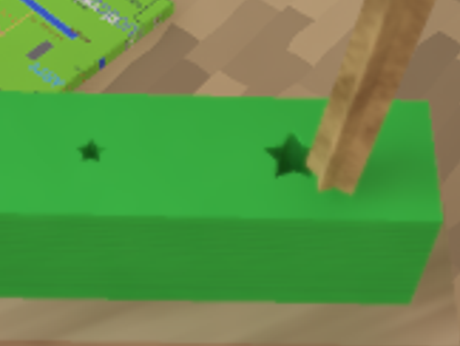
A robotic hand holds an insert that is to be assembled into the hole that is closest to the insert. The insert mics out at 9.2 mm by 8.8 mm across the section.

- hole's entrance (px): (293, 155)
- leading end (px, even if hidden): (332, 176)
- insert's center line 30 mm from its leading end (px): (381, 54)
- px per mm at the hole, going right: 5.9
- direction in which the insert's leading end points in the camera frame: [-0.13, 0.47, 0.87]
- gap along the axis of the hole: 2.1 mm
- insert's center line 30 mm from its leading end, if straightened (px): (360, 52)
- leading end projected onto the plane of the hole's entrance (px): (331, 183)
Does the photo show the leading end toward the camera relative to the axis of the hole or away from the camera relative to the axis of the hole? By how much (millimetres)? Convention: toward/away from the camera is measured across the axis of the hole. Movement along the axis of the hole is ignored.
toward, 4.3 mm
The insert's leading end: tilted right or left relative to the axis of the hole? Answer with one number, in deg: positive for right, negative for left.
-6
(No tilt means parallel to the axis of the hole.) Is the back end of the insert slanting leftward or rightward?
It slants rightward.
